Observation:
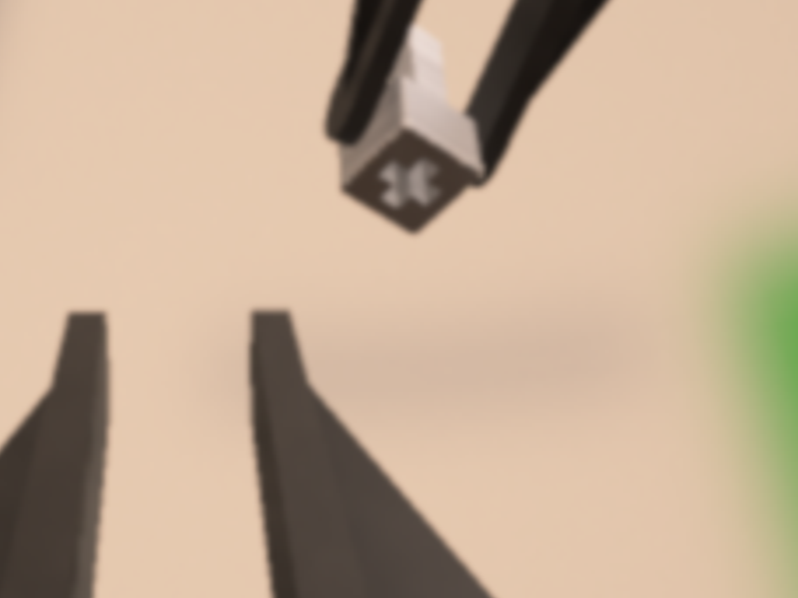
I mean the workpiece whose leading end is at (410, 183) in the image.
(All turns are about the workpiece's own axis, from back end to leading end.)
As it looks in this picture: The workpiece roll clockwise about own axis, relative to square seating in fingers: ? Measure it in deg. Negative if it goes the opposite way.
15.2
